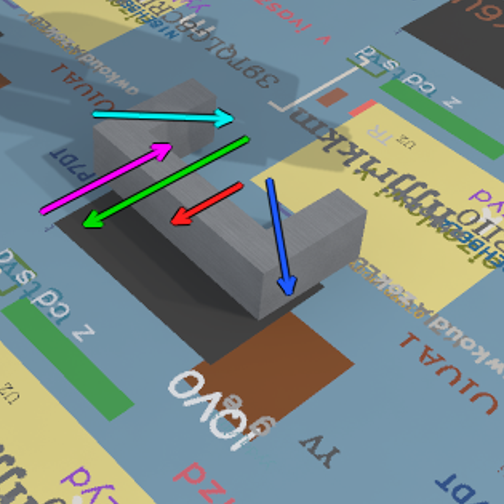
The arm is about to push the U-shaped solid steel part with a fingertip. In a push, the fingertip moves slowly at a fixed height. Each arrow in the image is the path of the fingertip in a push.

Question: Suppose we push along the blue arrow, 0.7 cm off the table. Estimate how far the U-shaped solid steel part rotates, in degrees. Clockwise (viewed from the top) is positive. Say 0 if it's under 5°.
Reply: 23
